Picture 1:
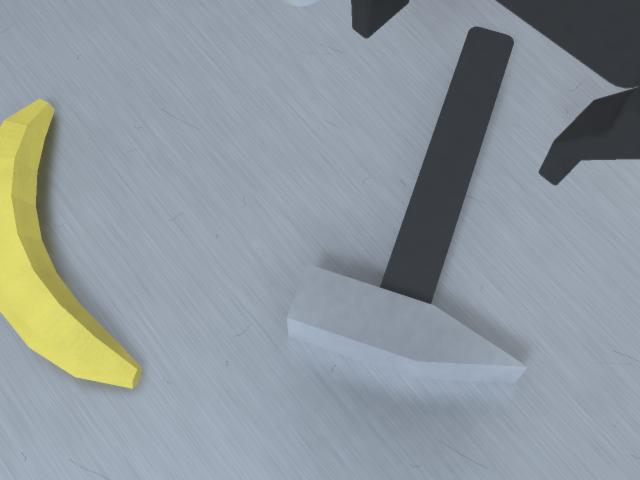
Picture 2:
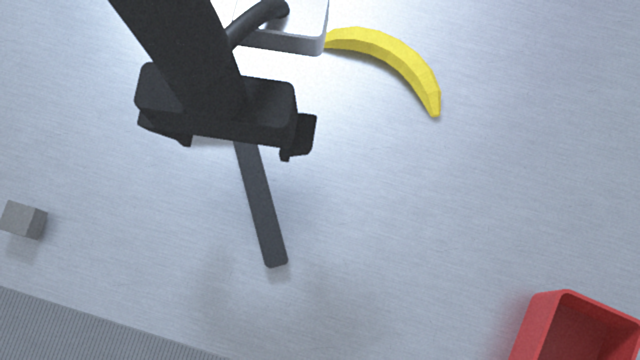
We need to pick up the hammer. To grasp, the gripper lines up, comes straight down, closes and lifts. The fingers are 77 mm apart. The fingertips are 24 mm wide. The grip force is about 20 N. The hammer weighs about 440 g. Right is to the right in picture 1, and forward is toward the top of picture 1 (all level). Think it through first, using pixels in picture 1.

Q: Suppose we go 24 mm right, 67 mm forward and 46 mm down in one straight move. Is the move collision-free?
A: Path of the gripper's tip: [470, 82] to [499, 12]
Height above the table: 115 mm to 69 mm
Nothing is in the way.
Answer: Yes
